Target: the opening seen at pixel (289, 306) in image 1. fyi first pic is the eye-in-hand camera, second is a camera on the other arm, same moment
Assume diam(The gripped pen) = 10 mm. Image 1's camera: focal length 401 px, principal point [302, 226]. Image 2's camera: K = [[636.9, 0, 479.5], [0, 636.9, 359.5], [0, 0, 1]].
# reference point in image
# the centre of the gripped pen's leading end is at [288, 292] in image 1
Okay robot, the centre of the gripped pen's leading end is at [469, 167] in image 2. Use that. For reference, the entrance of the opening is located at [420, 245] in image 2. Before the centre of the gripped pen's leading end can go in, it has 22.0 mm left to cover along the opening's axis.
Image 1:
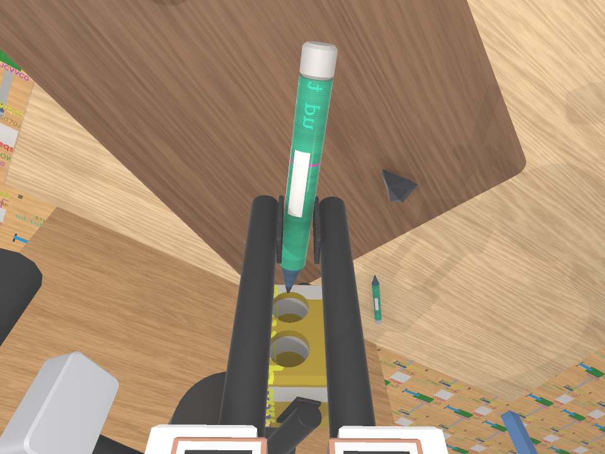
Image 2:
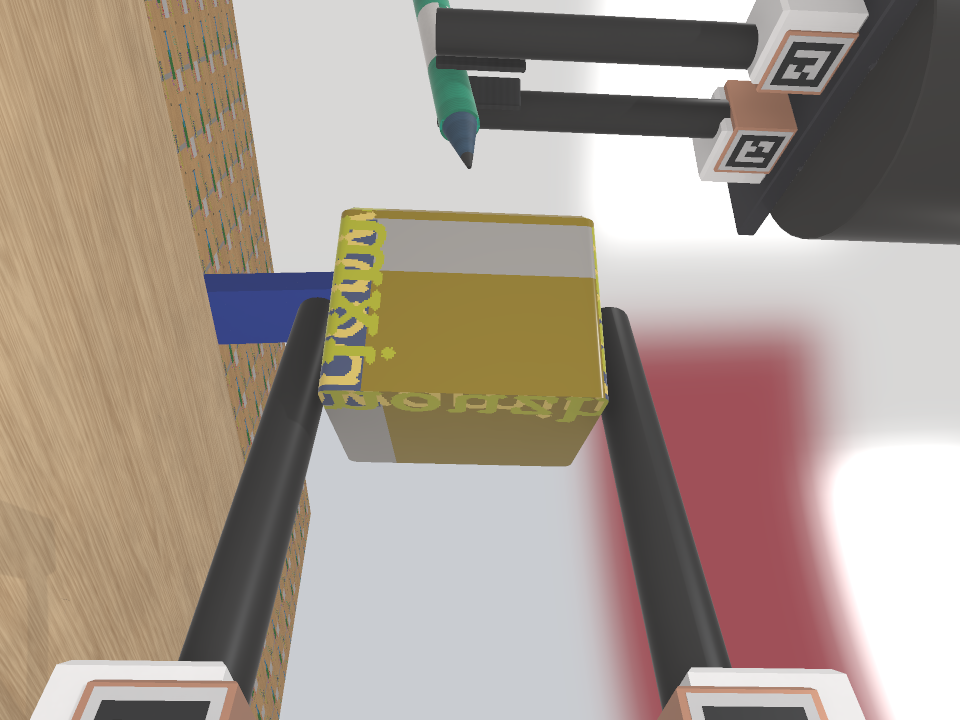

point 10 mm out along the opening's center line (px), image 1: [290, 292]
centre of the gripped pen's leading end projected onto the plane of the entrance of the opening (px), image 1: [287, 326]
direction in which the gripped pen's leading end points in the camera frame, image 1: [-0.12, 0.86, 0.50]
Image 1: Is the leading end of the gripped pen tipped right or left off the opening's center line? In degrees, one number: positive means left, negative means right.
5
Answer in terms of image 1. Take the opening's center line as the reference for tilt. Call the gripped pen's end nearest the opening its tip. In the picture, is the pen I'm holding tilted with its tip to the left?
Yes
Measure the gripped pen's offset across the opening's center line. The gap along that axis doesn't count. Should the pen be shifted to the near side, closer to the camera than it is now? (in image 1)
No
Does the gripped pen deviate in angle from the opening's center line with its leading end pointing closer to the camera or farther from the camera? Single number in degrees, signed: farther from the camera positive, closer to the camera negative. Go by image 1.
-10
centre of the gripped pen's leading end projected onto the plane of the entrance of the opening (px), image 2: [467, 245]
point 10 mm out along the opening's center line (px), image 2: [422, 209]
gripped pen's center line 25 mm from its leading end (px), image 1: [295, 238]
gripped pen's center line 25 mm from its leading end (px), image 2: [453, 98]
